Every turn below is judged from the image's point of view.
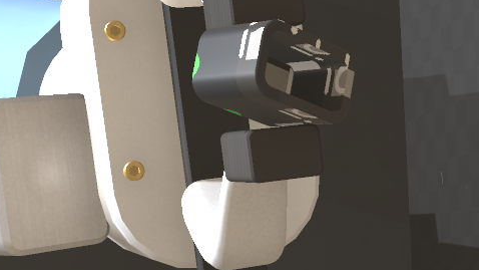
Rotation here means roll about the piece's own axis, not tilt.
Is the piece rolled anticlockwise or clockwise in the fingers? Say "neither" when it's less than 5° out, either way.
clockwise
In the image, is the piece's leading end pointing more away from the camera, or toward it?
toward
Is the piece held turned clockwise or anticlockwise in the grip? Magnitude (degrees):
21° clockwise
